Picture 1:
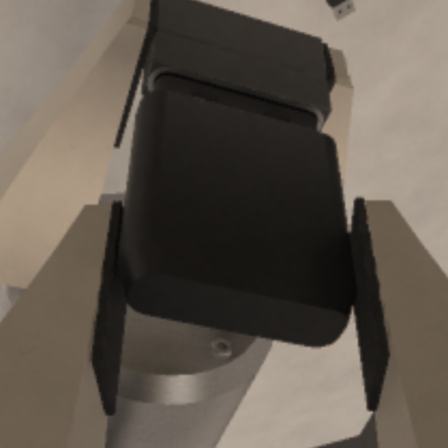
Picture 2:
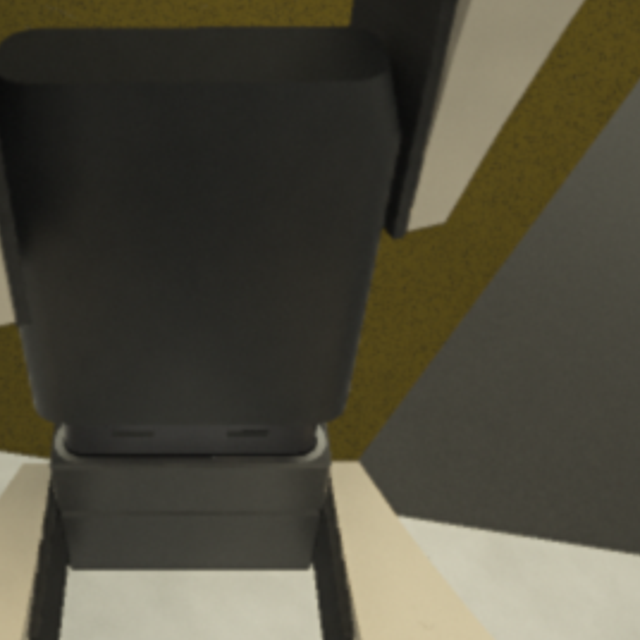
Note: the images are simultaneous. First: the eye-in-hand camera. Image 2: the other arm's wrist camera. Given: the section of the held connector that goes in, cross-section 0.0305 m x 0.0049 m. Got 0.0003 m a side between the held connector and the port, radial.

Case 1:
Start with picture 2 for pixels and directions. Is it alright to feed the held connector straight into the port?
Yes. It's lined up and straight, so slide it straight in.
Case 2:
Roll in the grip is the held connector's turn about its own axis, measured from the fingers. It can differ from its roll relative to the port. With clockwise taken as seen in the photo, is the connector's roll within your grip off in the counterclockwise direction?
No
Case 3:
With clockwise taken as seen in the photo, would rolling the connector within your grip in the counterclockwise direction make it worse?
No
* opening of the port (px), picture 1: (237, 103)
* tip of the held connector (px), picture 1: (237, 104)
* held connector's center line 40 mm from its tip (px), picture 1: (239, 276)
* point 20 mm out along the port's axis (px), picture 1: (237, 180)
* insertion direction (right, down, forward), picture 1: [-0.01, -0.73, 0.69]
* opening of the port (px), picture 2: (190, 439)
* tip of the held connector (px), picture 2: (190, 439)
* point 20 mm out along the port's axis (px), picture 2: (189, 313)
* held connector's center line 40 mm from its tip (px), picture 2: (190, 131)
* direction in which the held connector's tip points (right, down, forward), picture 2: [0.01, 0.61, 0.79]
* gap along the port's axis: 0.2 mm
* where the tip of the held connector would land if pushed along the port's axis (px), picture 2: (190, 440)
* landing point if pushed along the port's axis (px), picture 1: (237, 103)
